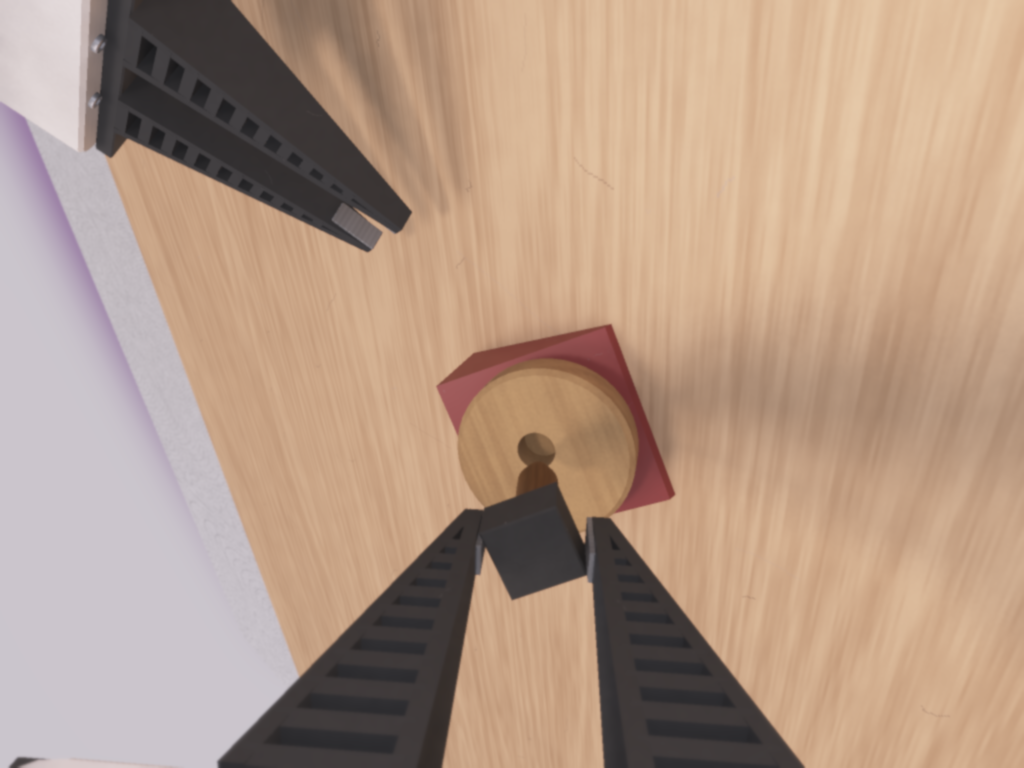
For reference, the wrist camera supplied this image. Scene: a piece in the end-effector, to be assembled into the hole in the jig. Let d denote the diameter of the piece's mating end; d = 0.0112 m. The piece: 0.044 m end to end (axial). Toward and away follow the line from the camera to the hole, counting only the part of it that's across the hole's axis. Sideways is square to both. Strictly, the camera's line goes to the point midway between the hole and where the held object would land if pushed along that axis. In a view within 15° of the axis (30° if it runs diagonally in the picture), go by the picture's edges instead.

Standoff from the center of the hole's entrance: 12.5 mm
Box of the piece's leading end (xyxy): [526, 461, 550, 483]
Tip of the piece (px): (538, 472)
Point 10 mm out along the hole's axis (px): (528, 464)
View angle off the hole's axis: 26°
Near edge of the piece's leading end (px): (543, 462)
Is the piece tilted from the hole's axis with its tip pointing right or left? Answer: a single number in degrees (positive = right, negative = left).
-9
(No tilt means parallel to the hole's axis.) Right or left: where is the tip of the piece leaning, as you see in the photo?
left
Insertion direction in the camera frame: [0.24, -0.30, 0.92]
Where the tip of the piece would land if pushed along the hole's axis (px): (547, 455)
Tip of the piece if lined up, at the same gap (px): (527, 467)
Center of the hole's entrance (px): (536, 450)
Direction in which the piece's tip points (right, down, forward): [0.06, -0.30, 0.95]
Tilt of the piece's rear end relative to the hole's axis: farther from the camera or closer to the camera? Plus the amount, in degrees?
4° closer
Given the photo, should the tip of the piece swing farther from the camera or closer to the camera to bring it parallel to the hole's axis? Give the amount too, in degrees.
4° closer
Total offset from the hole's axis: 3.5 mm
